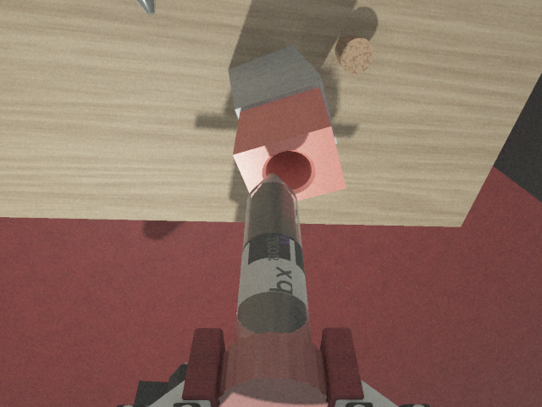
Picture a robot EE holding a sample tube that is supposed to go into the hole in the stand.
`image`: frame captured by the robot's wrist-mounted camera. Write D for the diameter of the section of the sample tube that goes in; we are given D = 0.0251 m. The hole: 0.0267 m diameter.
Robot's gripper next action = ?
Move the sample tube 9 mm right and 4 mm away from the camera. Then push it straight in.
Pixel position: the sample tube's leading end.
(272, 178)
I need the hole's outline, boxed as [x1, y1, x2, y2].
[265, 152, 311, 192]
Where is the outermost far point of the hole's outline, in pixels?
(289, 192)
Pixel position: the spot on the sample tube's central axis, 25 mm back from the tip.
(272, 206)
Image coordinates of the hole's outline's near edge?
(288, 152)
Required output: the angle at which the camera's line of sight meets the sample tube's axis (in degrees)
33
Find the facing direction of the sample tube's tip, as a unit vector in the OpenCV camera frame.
[0.00, -0.60, 0.80]
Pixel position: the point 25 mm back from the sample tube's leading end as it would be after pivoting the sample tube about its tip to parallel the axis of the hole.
(272, 206)
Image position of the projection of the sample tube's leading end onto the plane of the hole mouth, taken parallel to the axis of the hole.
(272, 167)
